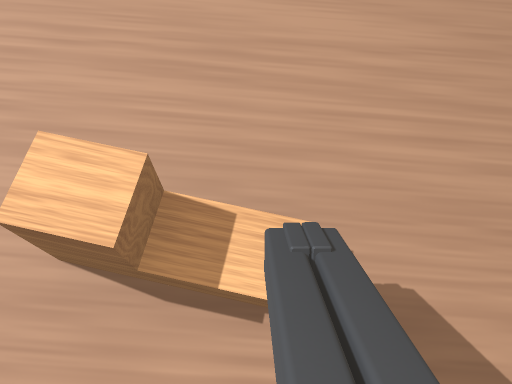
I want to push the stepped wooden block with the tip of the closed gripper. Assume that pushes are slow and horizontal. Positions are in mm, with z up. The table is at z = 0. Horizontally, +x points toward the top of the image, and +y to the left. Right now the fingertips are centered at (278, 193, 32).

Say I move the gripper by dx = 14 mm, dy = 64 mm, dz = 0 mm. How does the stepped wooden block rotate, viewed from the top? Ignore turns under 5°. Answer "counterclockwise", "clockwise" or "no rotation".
no rotation
